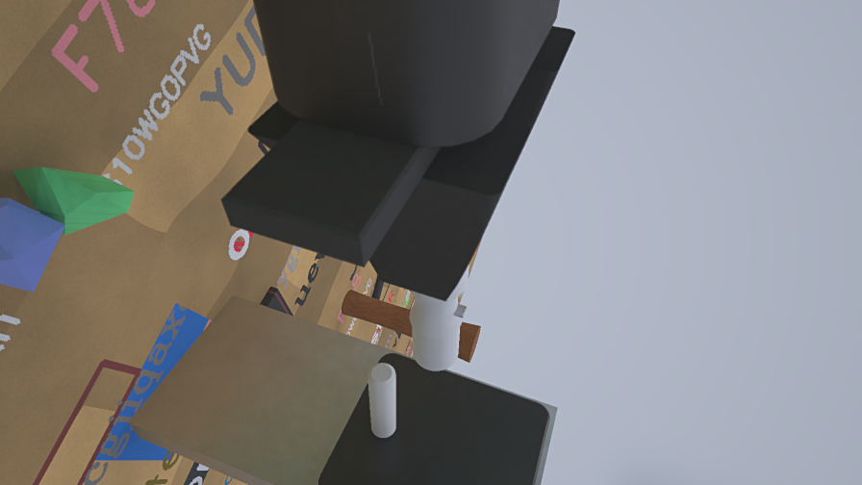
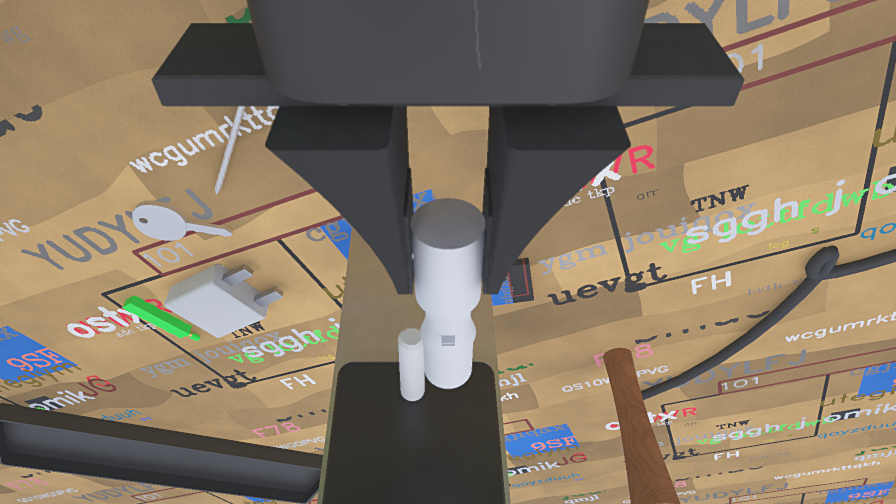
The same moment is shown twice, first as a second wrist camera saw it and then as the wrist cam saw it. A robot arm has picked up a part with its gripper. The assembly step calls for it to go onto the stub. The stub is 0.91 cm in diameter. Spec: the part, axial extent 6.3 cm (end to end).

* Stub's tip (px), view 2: (411, 336)
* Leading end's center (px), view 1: (435, 351)
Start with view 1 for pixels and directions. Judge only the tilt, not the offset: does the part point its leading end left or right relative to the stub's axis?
Right
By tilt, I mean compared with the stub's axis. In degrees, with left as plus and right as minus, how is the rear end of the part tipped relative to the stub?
+2.5°
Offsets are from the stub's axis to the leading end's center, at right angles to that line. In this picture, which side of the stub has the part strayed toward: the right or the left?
It has strayed toward the right.
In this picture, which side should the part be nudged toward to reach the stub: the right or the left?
It should be nudged toward the left.
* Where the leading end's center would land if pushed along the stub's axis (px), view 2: (447, 374)
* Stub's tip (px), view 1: (381, 372)
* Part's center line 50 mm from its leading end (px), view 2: (448, 260)
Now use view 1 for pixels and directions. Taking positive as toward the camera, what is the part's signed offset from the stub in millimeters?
-6 mm
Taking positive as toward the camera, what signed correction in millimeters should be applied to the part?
+6 mm
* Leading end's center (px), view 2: (448, 368)
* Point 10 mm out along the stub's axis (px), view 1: (380, 355)
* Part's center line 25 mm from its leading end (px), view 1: (436, 305)
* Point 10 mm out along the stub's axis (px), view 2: (411, 319)
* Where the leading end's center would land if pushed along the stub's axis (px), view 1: (435, 358)
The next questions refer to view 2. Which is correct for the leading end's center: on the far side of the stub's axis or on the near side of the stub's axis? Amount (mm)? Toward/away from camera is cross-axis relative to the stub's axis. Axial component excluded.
Near side, 14 mm
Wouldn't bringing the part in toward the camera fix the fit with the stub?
No
